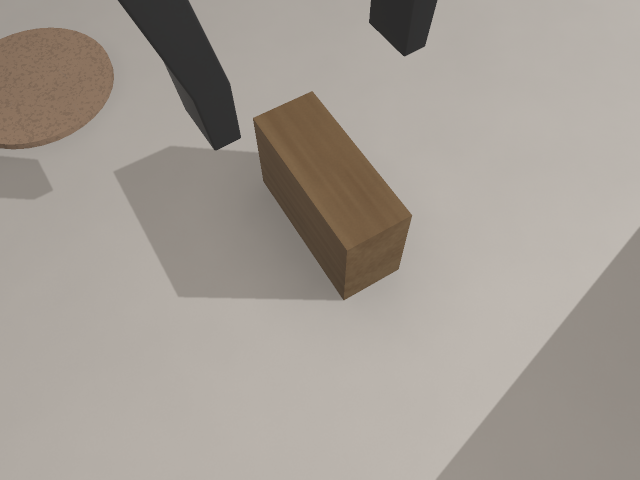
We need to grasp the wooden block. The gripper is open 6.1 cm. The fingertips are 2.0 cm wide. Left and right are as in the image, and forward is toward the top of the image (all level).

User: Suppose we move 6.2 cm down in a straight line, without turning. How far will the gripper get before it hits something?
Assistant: All the way
